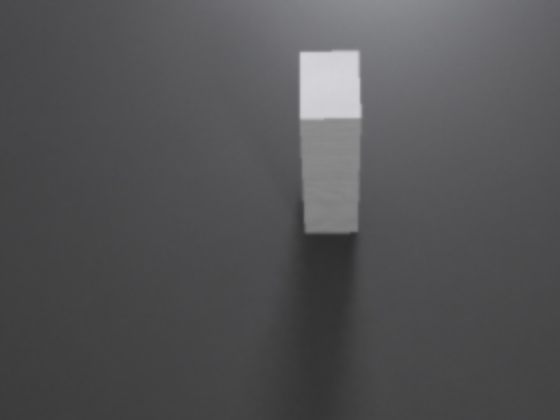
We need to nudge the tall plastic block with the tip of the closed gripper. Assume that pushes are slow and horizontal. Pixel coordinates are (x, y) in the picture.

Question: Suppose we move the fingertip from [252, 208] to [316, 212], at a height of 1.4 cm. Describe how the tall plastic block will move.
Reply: It slides, and turns counterclockwise by about 20° (seen from above).
